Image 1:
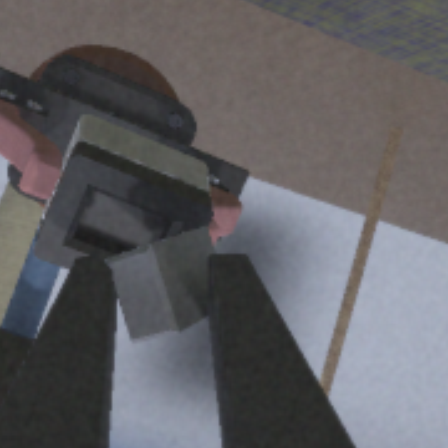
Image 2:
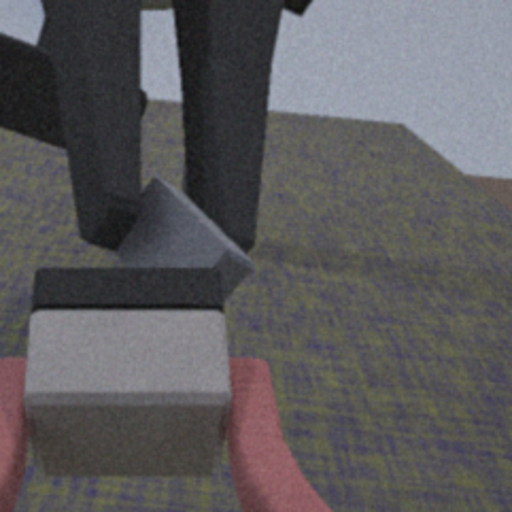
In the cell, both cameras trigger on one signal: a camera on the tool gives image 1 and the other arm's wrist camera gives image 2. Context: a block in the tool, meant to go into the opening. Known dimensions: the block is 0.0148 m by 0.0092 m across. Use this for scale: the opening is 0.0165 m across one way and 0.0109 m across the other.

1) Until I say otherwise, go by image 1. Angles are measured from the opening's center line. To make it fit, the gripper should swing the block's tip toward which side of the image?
Left
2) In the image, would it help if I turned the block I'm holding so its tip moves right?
No
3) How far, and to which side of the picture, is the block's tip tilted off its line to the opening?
27° to the right
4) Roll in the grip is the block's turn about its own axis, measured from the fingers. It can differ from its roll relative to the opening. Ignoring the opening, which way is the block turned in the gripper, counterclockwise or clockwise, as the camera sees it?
It's turned counterclockwise in the gripper.
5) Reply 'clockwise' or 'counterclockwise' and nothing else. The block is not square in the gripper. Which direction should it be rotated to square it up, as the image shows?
clockwise
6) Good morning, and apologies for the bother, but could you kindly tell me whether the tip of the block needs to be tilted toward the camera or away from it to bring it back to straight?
Toward
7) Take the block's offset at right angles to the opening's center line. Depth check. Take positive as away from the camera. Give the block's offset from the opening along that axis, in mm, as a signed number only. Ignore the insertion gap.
+4.3
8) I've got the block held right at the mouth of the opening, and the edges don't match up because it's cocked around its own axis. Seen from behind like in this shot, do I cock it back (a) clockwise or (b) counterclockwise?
b
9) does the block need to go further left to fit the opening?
yes
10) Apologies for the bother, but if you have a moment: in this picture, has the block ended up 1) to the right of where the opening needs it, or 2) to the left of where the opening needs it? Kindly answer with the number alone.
1
